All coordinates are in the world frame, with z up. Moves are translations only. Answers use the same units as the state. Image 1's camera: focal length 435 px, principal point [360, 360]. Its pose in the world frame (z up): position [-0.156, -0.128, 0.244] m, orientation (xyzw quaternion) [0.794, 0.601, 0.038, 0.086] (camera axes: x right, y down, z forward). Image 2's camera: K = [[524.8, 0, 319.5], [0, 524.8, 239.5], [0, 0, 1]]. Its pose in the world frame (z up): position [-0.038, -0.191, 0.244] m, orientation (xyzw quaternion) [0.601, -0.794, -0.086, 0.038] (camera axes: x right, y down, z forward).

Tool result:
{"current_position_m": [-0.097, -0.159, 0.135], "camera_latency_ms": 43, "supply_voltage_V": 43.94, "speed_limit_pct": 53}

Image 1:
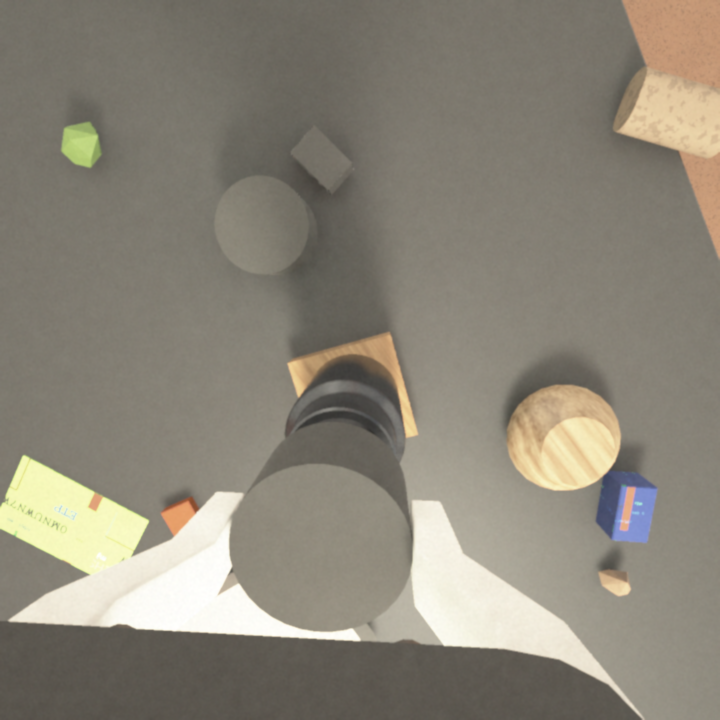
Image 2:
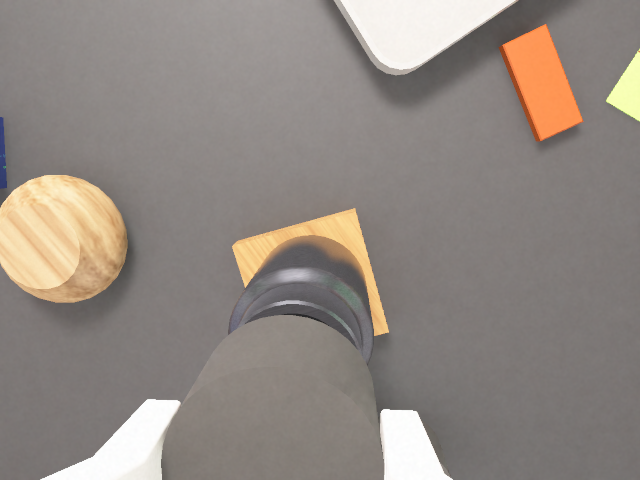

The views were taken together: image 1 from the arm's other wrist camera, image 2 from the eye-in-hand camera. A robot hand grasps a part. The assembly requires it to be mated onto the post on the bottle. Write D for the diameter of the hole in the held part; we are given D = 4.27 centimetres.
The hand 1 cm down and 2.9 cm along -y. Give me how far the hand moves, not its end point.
[0.000, -0.029, -0.010]
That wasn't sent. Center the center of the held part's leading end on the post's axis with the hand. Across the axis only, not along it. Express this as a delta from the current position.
[0.000, 0.000, 0.000]
